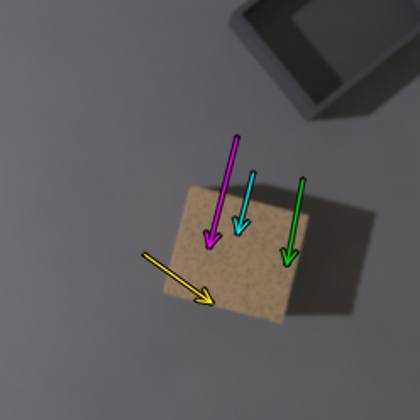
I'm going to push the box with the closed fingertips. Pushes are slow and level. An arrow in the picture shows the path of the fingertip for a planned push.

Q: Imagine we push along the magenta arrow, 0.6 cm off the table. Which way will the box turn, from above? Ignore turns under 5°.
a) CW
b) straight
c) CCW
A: c
